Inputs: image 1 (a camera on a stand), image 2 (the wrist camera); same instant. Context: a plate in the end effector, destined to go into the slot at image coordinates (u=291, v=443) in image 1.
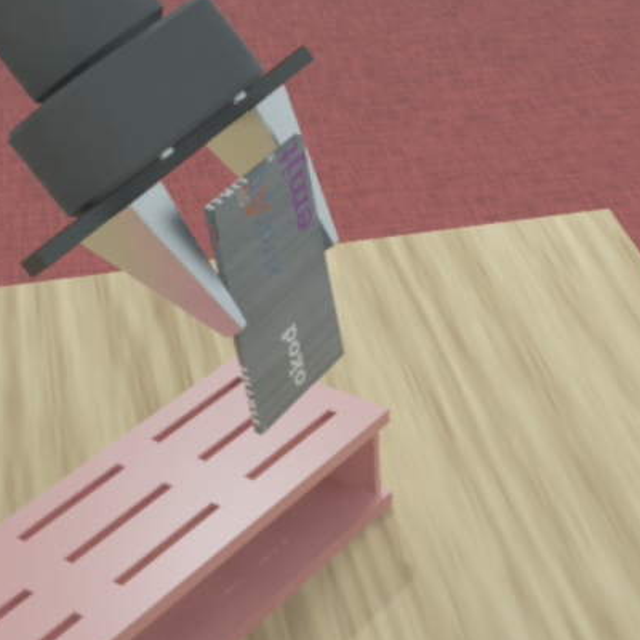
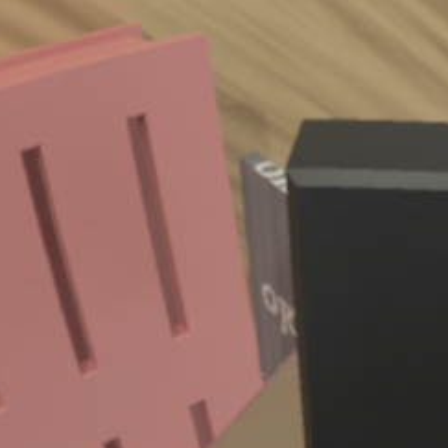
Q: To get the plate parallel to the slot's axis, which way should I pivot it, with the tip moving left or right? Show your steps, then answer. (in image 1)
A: Tip at (300, 392)
50 mm back along its center line: (274, 267)
If it were straight, that would be at (293, 257)
The difference has a component of 19.3 px left
At about 3.26 px/mm, that's 19.3 / 3.26 = 5.9 mm
Its tail end leans asin(5.9 / 50) = 7° that way, so its tip points right
Answer: Left
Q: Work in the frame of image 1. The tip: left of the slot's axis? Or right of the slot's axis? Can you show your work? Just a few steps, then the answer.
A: Tip at (300, 392), slot at (291, 443)
Gap along the axis ≈ 24.3 mm
Pushed straight in, it lands at (304, 455)
Its miss has a component of 11.9 px right
Scale that way ≈ 3.06 px/mm
Offset = 11.9 / 3.06 = 3.9 mm
Answer: Right
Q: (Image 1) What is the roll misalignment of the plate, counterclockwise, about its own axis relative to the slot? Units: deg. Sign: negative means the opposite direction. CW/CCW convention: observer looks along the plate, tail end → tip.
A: 0
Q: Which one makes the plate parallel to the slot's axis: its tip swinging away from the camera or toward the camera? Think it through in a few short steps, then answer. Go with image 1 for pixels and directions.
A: Tip at (300, 392)
50 mm back along its center line: (274, 267)
If it were straight, that would be at (293, 257)
The difference has a component of 7.3 px toward the camera
At about 1.58 px/mm, that's 7.3 / 1.58 = 4.6 mm
Its tail end leans asin(4.6 / 50) = 5° that way, so its tip points away from the camera
Answer: Toward
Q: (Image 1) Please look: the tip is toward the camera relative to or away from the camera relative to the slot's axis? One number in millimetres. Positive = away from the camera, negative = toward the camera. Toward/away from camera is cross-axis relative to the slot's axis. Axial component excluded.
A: -7.0
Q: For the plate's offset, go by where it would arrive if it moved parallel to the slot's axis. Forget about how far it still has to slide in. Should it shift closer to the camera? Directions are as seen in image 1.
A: No
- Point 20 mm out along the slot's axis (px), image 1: (288, 393)
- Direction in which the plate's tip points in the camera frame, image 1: [0.10, 0.84, 0.54]
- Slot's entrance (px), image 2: (159, 232)
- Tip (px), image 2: (257, 273)
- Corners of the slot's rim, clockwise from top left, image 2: (127, 119), (146, 114), (190, 332), (174, 339)
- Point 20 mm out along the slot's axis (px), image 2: (203, 264)
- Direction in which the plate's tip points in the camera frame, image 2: [-0.56, -0.52, 0.65]
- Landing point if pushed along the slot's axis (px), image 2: (198, 233)
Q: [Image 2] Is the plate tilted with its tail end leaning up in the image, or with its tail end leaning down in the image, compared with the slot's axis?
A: Down
